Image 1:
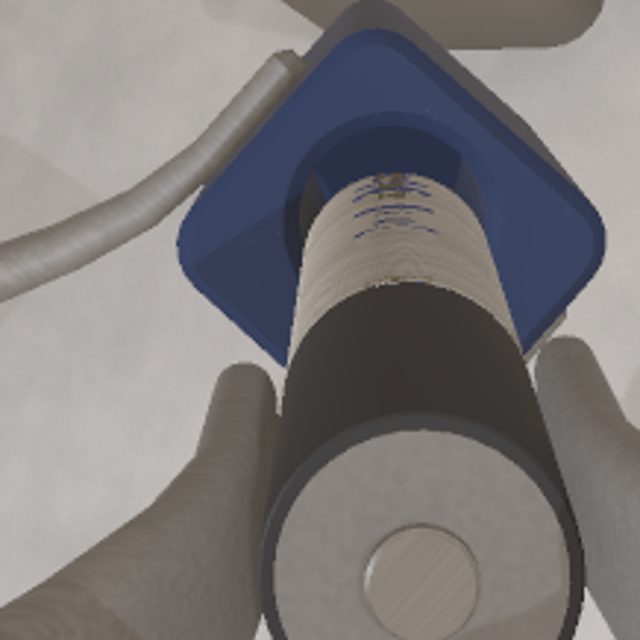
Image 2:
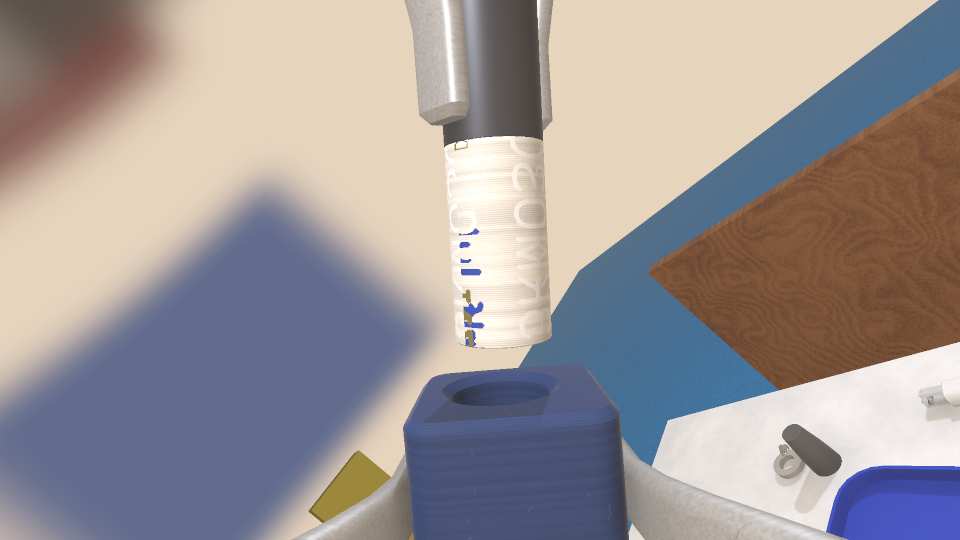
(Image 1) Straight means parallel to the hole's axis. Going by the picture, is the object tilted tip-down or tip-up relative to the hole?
tip-up
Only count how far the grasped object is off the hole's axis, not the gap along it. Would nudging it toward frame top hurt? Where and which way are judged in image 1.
No
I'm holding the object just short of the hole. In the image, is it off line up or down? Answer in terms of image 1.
down
